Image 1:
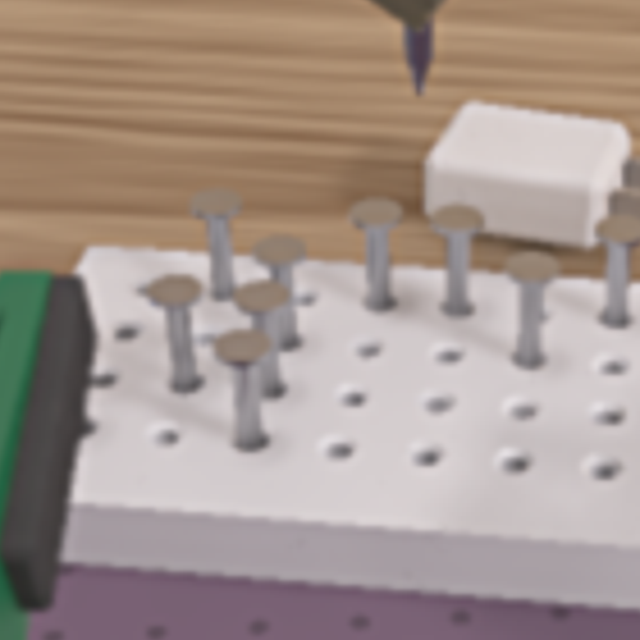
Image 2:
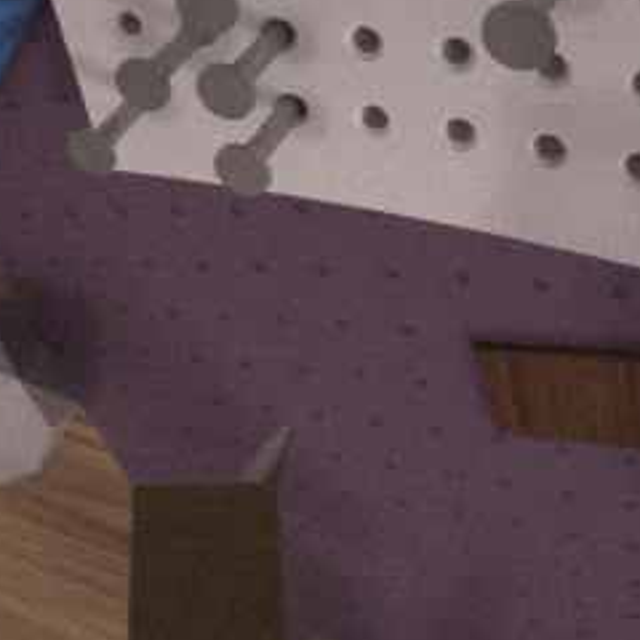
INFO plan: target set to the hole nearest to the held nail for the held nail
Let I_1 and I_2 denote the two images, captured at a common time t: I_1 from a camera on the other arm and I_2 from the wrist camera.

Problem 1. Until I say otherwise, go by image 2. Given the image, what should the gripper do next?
It's lined up and straight, so guide it straight in.
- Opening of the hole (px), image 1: (425, 453)
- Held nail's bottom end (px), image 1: (419, 95)
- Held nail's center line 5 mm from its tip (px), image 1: (419, 61)
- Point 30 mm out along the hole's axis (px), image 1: (422, 288)
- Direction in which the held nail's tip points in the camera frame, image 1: [-0.02, 0.80, 0.60]
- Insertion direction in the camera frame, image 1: [-0.02, 0.80, 0.60]
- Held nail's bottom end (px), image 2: (288, 426)
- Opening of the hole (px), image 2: (457, 134)
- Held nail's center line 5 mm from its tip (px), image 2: (269, 460)
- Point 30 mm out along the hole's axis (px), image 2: (388, 255)
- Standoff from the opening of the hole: 60 mm
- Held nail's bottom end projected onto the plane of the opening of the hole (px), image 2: (456, 133)
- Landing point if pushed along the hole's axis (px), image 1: (424, 453)
